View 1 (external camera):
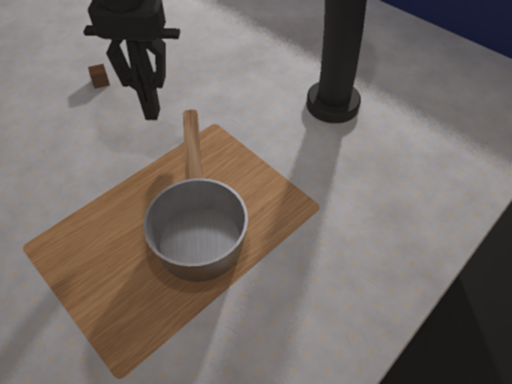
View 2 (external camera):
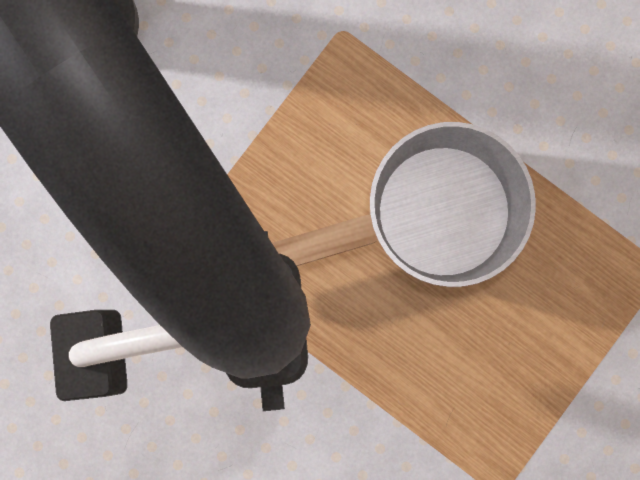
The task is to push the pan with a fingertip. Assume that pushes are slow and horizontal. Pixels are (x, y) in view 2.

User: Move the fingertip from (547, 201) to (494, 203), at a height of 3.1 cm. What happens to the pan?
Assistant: It slides along with almost no turn.
